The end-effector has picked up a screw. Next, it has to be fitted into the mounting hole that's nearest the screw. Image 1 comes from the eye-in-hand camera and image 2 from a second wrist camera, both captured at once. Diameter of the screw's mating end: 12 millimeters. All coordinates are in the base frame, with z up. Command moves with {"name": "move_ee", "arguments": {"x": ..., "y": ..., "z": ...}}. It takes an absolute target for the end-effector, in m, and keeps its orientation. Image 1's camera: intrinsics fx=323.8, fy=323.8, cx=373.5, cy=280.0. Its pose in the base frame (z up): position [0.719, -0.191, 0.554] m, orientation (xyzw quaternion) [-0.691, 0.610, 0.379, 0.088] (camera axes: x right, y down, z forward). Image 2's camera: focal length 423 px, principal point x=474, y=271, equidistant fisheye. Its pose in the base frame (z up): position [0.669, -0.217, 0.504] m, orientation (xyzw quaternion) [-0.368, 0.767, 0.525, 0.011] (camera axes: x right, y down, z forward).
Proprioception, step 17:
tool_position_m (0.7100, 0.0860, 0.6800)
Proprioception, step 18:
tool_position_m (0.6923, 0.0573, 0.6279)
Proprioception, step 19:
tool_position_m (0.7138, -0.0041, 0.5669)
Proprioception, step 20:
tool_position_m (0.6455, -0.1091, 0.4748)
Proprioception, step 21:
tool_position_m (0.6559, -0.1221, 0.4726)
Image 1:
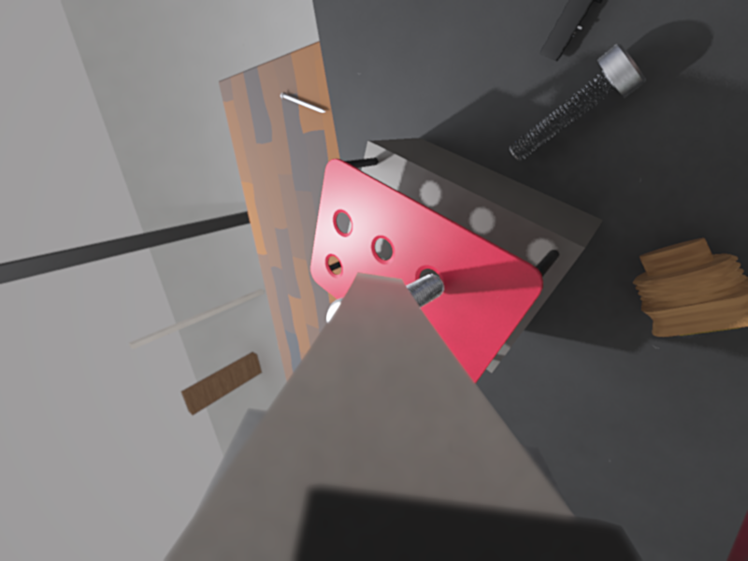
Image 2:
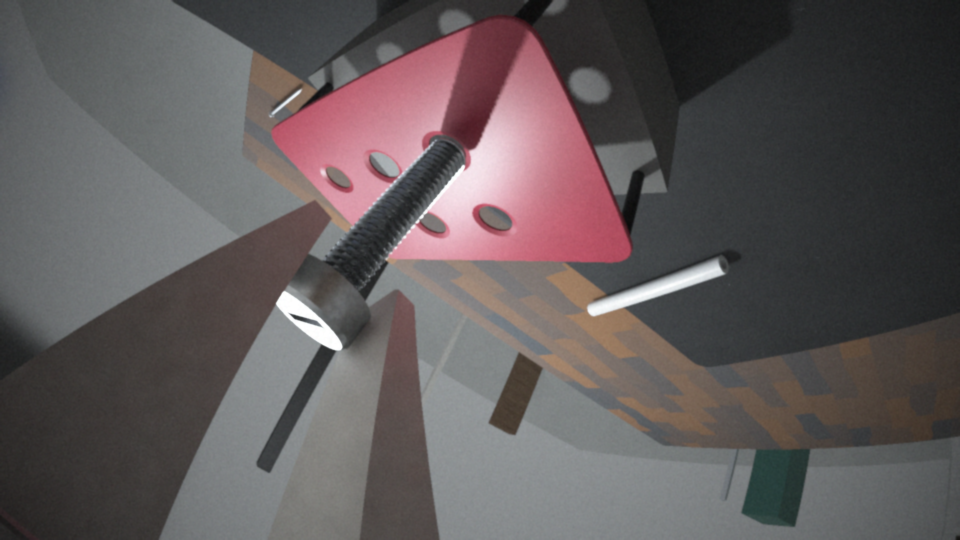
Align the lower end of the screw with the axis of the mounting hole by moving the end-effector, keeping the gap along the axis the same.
{"name": "move_ee", "arguments": {"x": 0.6563, "y": -0.1176, "z": 0.4726}}
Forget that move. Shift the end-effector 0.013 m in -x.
{"name": "move_ee", "arguments": {"x": 0.6429, "y": -0.1221, "z": 0.4726}}
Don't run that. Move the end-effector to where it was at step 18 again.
{"name": "move_ee", "arguments": {"x": 0.6923, "y": 0.0573, "z": 0.6279}}
